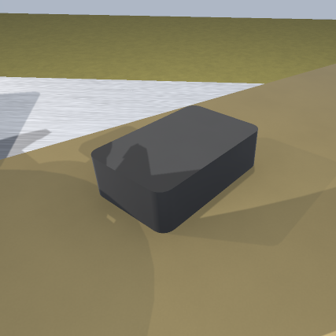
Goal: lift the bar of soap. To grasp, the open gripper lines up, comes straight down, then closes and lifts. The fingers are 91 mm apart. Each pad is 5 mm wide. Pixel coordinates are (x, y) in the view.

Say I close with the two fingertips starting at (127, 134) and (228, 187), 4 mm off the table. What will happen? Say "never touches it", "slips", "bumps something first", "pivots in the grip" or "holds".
holds
